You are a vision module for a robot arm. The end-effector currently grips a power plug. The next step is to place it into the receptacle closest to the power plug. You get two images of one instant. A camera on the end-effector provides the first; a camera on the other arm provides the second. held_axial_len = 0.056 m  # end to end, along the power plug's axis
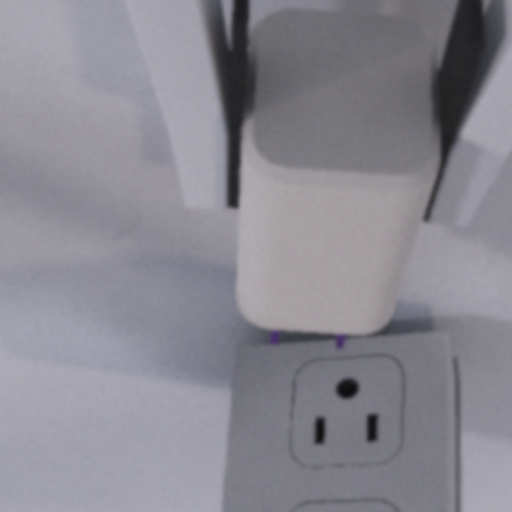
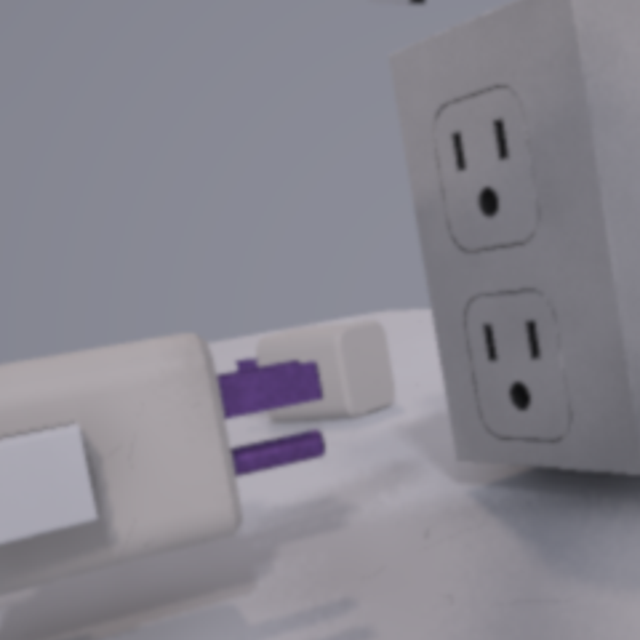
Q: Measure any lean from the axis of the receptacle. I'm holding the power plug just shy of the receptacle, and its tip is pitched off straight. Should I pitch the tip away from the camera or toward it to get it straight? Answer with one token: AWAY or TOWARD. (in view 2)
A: AWAY
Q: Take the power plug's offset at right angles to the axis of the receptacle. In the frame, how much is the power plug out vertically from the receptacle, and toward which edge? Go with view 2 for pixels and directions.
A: 1.9 mm, toward the top edge
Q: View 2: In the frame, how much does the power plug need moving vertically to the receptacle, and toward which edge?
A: 1.9 mm, toward the bottom edge
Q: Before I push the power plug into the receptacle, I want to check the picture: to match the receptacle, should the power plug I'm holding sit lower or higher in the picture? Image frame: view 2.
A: lower
